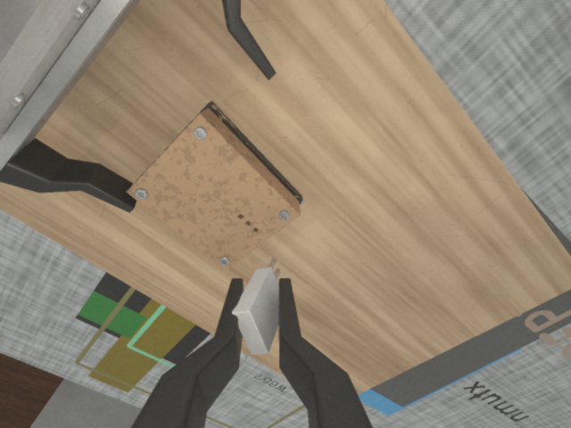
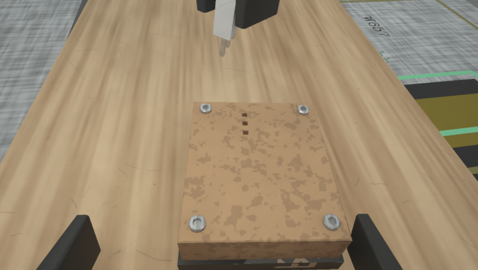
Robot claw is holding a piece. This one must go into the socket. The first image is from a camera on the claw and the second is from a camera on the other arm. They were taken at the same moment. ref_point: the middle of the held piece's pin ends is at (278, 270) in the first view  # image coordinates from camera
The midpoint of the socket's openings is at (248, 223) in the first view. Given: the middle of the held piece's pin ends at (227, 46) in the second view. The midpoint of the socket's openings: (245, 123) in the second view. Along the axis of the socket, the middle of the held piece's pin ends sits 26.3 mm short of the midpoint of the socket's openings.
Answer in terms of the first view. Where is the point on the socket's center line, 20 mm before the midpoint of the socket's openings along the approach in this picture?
(242, 248)

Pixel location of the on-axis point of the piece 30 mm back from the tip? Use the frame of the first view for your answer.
(254, 325)

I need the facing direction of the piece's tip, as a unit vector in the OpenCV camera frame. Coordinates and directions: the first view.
[0.25, -0.35, 0.90]

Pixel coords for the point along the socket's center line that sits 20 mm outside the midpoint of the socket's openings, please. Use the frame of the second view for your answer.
(248, 84)

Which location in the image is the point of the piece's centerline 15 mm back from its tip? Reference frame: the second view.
(232, 12)

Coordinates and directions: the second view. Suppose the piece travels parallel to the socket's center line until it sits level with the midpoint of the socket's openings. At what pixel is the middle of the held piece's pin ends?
(226, 99)

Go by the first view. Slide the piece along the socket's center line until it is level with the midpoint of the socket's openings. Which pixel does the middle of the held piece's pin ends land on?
(280, 233)

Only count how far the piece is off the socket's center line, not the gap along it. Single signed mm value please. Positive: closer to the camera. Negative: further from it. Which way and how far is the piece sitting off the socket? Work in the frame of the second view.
-14.2

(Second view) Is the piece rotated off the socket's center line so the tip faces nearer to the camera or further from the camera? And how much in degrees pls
Further, 13 deg

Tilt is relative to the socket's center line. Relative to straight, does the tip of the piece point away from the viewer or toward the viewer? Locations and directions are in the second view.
away

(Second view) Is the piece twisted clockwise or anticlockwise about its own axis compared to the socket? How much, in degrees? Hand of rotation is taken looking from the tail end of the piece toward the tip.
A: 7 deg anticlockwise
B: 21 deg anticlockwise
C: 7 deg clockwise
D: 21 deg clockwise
D

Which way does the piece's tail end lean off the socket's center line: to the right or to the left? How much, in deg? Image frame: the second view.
Right, 6 deg

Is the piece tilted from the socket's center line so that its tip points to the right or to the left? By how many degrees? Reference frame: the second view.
Left, 6 deg

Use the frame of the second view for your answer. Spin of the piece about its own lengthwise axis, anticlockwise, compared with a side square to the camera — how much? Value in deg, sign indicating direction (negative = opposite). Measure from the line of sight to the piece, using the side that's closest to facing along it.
-16

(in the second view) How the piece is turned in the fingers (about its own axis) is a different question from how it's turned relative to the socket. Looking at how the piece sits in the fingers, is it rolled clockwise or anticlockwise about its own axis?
Anticlockwise

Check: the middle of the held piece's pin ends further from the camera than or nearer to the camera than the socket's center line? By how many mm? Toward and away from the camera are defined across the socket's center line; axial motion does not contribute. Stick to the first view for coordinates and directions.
Further, 3.5 mm

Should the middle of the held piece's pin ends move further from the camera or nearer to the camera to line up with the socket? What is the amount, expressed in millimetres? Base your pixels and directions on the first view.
Nearer, 3.5 mm
